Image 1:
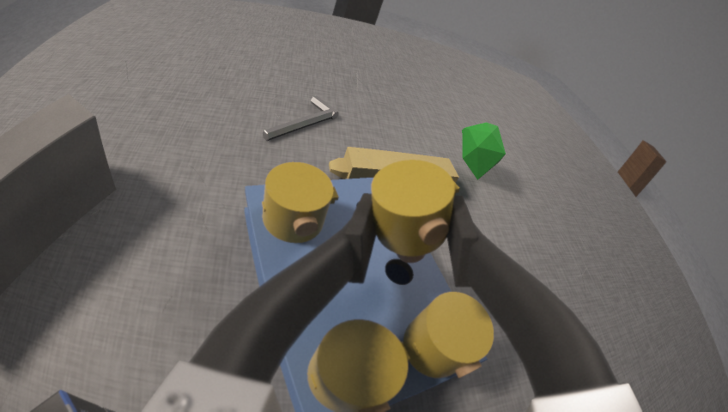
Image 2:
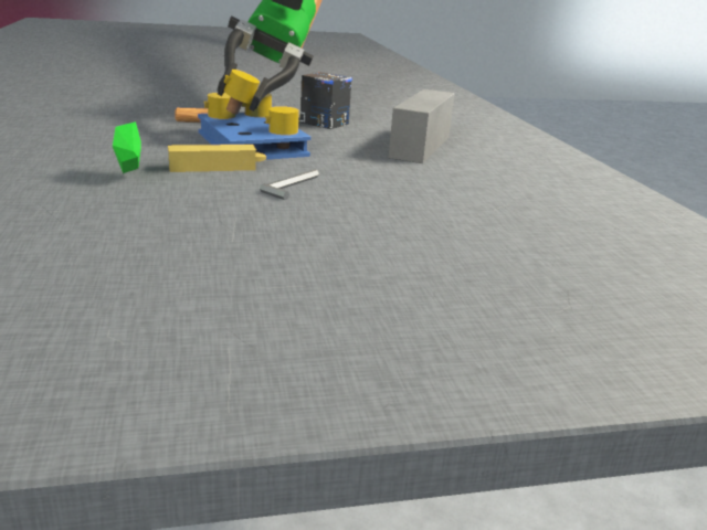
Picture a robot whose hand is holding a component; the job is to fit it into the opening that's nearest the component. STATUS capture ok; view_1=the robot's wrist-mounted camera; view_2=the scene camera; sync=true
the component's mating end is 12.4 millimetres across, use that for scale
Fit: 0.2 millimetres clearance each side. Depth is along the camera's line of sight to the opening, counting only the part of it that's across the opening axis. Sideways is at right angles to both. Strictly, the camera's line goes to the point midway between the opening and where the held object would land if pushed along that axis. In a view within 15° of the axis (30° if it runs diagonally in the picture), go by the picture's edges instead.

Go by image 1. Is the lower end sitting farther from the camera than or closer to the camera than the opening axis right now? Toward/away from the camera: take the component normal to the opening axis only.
Farther
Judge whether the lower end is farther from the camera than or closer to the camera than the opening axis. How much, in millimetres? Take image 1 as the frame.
Farther, 2.0 mm
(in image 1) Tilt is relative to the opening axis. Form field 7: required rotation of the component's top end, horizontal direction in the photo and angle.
Right, 19°
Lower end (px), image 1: (411,251)
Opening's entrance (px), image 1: (399,271)
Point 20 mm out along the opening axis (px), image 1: (417,245)
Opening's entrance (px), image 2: (232,124)
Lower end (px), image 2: (232,111)
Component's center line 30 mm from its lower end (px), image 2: (243,82)
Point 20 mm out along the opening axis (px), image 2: (232,103)
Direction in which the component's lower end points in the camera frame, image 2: [-0.43, 0.82, 0.38]
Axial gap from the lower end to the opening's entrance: 12.8 mm
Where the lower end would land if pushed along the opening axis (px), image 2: (232,124)
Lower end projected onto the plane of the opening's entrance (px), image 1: (399,267)
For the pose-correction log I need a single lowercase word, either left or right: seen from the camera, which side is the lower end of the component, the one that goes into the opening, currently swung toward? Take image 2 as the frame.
left
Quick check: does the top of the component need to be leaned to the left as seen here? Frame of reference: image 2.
Yes.
